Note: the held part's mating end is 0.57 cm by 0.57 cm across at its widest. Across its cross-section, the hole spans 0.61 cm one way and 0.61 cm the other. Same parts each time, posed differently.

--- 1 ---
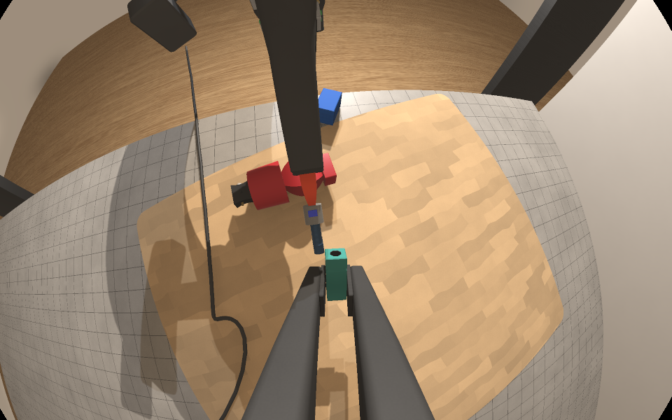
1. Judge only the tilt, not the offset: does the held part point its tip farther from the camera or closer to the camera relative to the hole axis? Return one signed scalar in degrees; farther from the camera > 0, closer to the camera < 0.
-12
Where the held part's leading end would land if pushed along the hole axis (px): (319, 254)

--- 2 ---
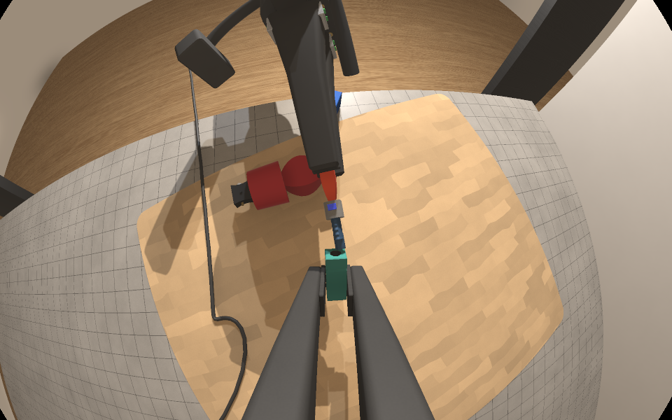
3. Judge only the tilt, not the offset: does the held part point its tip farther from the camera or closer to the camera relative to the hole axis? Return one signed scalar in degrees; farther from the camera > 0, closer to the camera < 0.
-26
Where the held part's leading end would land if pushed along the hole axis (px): (340, 251)

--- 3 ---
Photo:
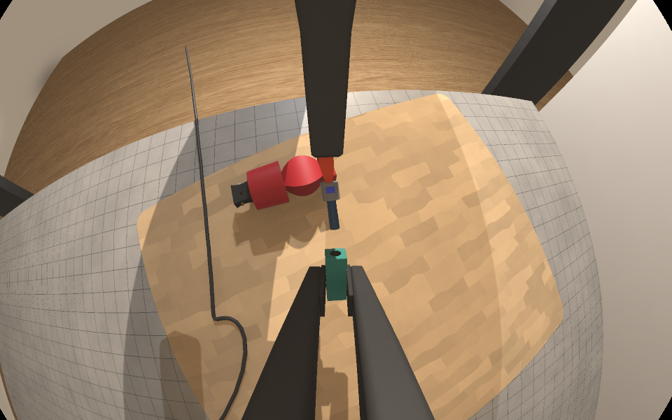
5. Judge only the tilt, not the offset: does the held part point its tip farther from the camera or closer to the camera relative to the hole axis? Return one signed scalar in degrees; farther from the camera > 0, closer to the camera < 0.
-8
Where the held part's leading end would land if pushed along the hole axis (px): (335, 244)

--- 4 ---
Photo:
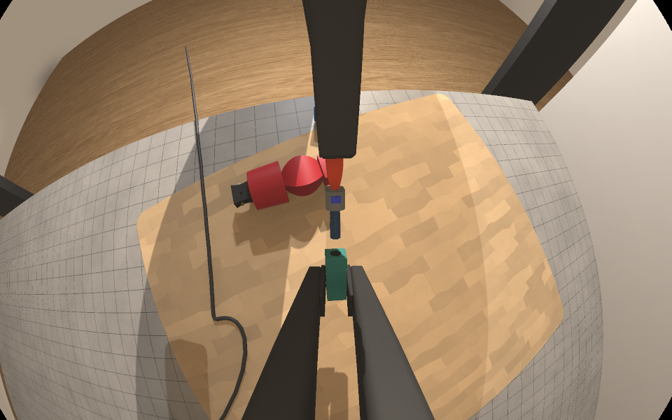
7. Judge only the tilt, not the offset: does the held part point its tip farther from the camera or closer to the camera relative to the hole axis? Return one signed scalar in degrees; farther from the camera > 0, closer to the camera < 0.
0
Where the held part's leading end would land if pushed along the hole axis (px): (335, 253)

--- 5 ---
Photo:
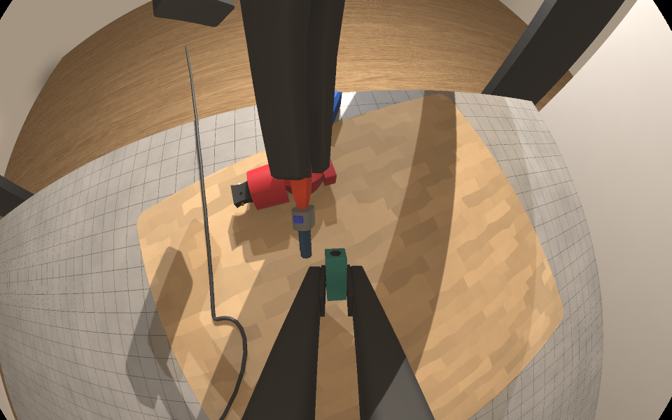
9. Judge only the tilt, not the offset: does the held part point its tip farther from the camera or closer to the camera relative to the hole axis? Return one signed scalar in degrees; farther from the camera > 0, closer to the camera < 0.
-2
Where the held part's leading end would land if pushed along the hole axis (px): (306, 258)

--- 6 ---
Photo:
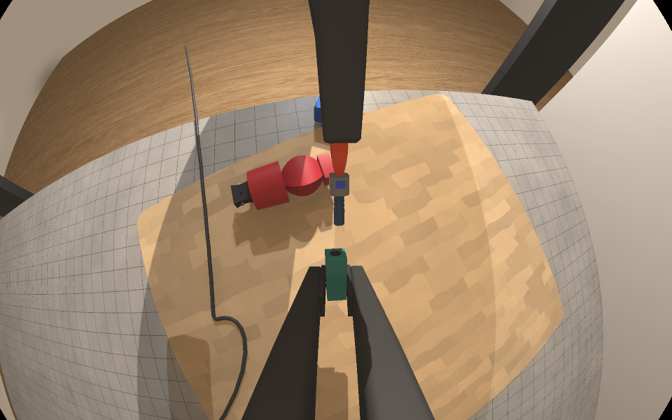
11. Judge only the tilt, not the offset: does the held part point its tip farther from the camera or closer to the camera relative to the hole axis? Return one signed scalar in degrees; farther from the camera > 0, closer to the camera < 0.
0
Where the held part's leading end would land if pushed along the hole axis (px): (339, 250)

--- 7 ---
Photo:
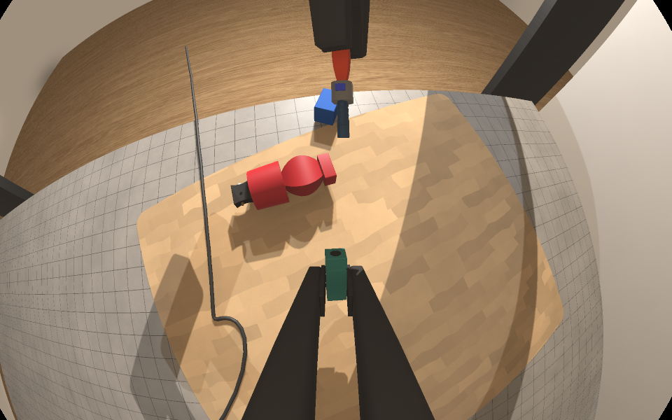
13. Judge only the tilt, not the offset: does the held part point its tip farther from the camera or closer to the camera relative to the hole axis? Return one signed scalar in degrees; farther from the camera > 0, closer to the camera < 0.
-6
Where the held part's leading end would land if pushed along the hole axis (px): (343, 252)

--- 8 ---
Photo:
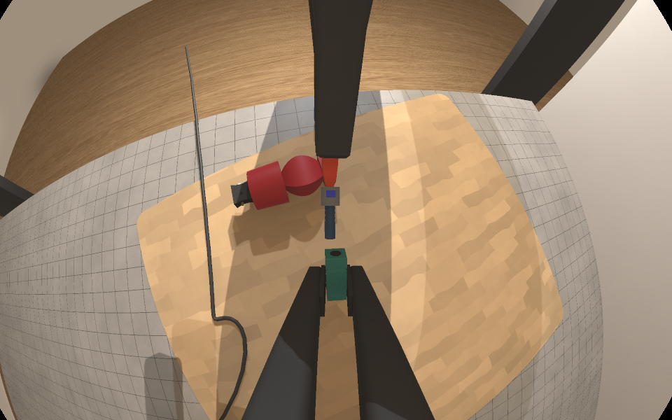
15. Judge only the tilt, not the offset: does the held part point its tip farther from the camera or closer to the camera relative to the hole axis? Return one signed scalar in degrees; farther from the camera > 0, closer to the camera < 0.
-17
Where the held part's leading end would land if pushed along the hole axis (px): (330, 256)
